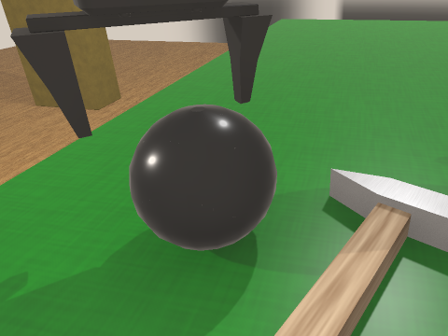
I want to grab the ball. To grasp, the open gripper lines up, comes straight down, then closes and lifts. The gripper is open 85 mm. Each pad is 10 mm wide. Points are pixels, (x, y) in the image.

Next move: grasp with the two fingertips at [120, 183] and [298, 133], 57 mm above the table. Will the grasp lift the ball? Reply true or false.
false
